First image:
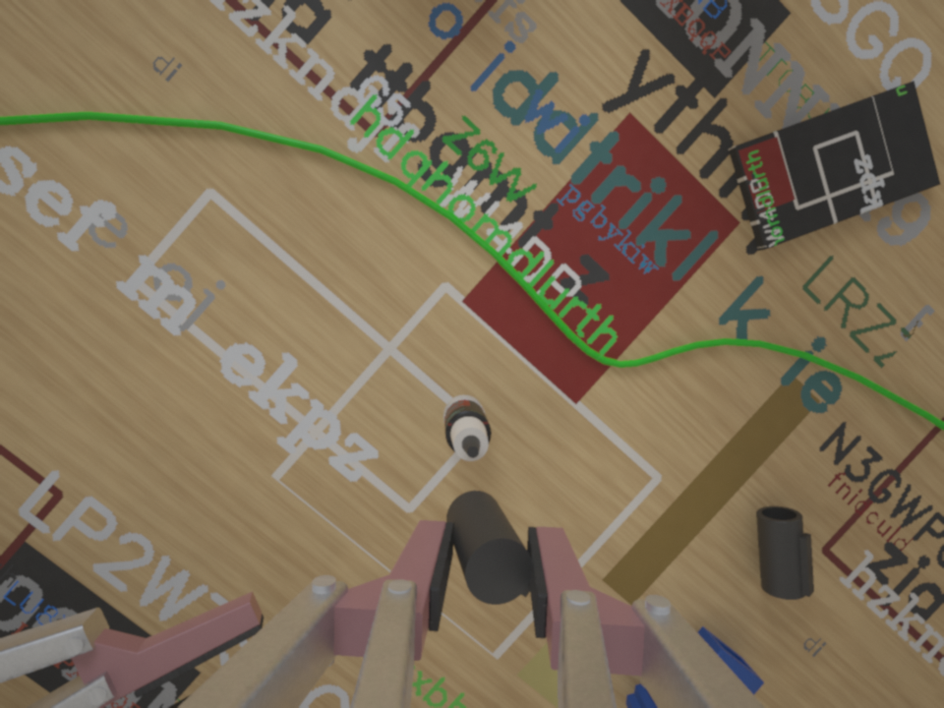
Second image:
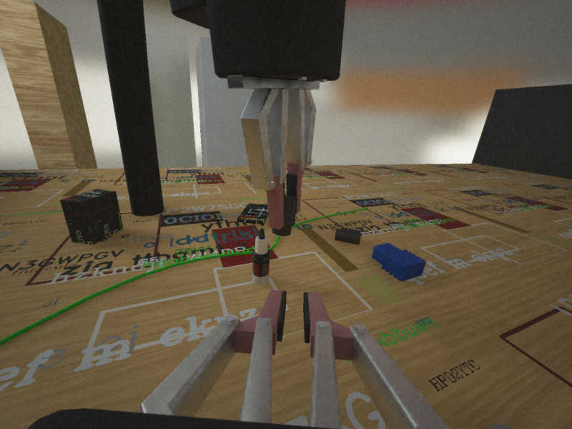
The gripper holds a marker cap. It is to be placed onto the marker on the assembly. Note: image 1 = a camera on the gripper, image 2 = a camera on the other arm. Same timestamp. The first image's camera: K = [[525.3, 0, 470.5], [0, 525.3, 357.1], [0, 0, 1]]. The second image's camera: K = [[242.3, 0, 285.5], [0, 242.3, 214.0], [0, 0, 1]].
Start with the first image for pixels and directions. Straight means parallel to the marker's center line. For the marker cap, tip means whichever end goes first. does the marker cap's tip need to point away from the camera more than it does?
yes
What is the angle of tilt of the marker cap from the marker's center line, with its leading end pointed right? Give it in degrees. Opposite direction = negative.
-7
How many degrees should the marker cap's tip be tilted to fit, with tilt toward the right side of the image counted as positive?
7°
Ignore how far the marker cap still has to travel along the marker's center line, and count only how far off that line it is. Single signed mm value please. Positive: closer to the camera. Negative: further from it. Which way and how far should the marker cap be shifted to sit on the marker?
19.0
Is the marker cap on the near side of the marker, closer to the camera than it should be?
No
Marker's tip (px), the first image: [472, 452]
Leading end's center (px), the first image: [473, 516]
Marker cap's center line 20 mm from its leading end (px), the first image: [488, 547]
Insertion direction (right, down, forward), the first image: [-0.06, -0.09, 0.99]
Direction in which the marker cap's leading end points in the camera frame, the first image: [-0.18, -0.11, 0.98]
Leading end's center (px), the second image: [281, 232]
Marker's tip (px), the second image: [261, 229]
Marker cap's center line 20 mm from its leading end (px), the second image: [284, 210]
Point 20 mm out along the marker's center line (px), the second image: [262, 208]
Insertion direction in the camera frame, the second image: [-0.06, 0.93, 0.36]
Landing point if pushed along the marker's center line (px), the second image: [281, 234]
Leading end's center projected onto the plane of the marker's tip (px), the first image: [473, 515]
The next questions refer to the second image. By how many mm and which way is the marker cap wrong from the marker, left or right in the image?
17.2 mm right
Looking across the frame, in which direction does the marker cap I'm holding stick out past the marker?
To the right.
